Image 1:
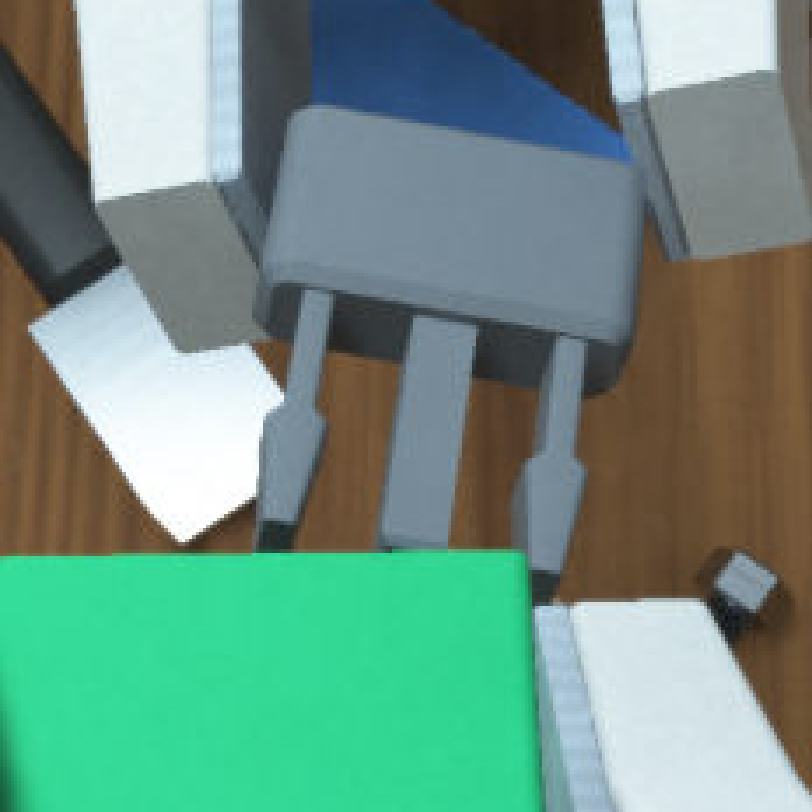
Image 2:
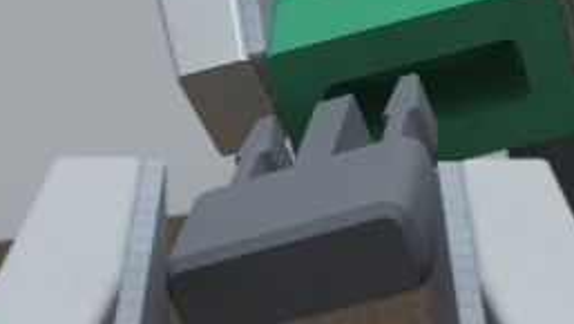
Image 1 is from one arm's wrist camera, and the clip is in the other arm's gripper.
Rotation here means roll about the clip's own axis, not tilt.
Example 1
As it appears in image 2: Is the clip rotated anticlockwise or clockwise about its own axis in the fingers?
anticlockwise
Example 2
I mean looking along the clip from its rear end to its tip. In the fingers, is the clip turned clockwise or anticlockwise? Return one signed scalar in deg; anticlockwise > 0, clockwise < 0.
23
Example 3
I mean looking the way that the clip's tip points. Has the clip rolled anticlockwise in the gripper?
yes
